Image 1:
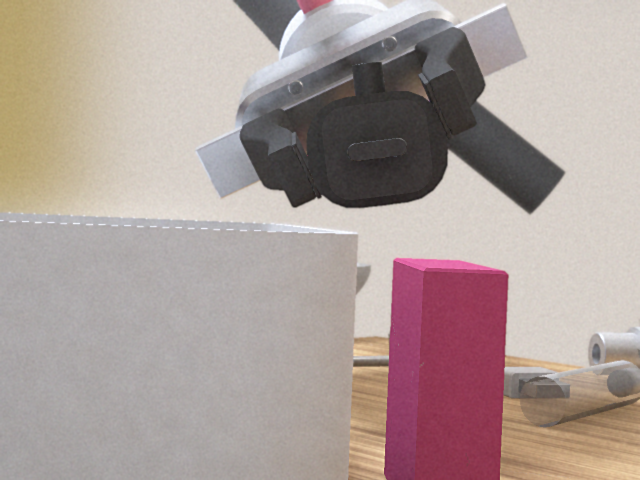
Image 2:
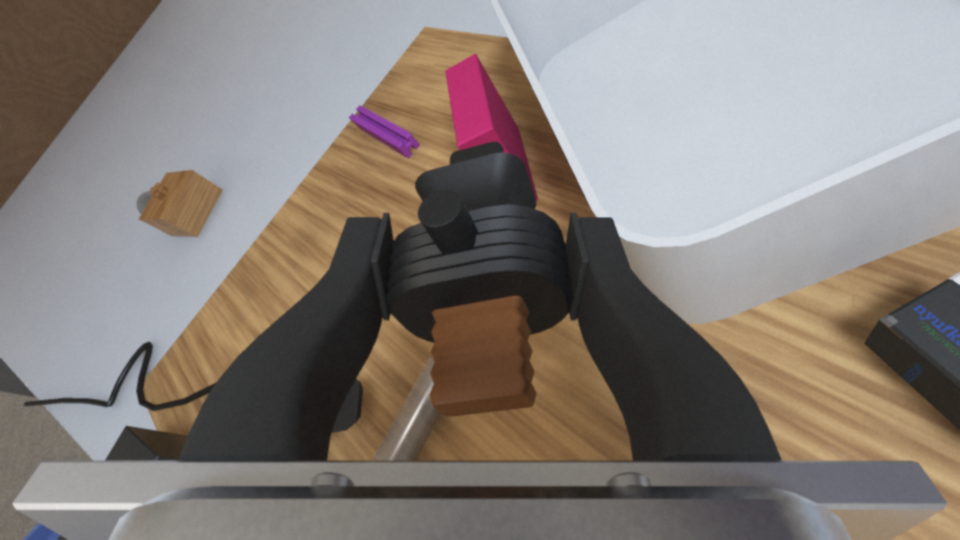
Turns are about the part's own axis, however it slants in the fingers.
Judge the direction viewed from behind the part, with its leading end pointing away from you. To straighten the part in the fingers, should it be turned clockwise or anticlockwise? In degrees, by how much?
Clockwise, 17°
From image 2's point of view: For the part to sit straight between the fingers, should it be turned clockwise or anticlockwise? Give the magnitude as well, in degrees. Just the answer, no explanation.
Clockwise, 17°
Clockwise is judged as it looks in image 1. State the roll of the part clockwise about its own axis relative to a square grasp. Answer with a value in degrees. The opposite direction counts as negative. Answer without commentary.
+17
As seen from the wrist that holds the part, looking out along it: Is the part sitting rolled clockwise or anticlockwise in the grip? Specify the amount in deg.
Anticlockwise, 17°
